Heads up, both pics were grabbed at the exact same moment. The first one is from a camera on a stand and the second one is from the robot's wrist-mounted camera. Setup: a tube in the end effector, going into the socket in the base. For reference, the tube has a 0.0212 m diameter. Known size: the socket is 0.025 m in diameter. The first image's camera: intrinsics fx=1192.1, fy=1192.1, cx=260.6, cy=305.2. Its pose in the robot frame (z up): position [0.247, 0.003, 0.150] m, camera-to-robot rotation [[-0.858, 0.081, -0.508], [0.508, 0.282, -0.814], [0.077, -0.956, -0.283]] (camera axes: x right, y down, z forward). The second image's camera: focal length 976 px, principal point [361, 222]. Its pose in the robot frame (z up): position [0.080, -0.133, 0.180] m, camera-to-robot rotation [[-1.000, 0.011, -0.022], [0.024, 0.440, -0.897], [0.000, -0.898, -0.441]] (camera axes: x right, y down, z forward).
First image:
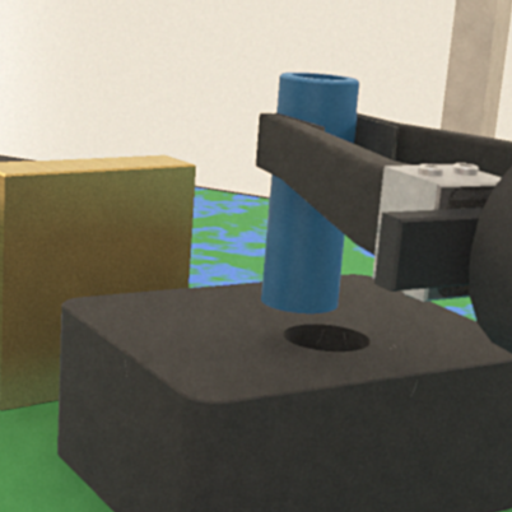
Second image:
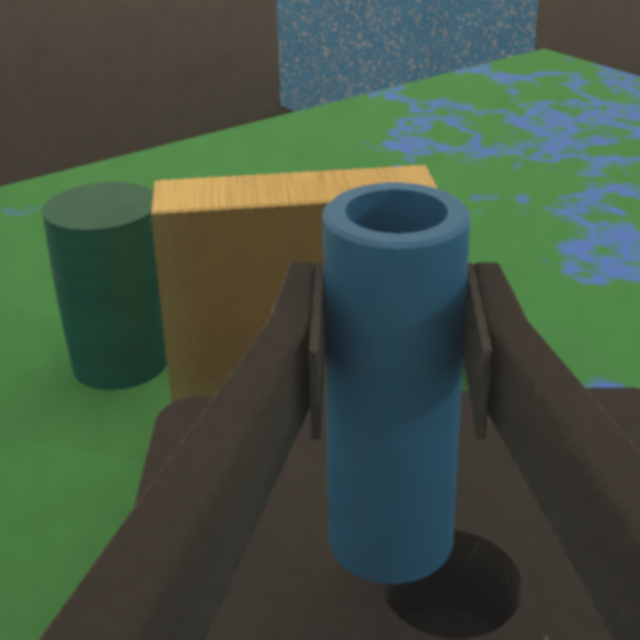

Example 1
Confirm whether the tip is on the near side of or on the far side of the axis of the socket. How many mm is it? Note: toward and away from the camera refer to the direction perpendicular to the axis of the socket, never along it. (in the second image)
near side, 2.0 mm
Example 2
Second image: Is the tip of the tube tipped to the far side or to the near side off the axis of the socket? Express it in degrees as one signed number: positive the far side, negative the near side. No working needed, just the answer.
0
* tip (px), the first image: [299, 302]
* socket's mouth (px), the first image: [326, 337]
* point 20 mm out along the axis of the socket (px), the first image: [333, 269]
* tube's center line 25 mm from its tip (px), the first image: [307, 213]
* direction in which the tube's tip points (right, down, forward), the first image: [-0.08, 0.96, 0.28]
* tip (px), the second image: [390, 535]
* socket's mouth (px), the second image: [451, 580]
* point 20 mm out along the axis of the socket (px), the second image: [456, 493]
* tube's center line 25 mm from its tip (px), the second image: [392, 417]
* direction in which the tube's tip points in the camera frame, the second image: [0.00, 0.90, 0.44]
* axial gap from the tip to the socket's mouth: 11.6 mm
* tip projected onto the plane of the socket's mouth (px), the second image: [389, 585]
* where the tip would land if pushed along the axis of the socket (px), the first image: [295, 342]
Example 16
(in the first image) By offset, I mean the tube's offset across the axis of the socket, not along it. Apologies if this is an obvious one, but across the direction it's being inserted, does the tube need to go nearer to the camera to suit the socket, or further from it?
further
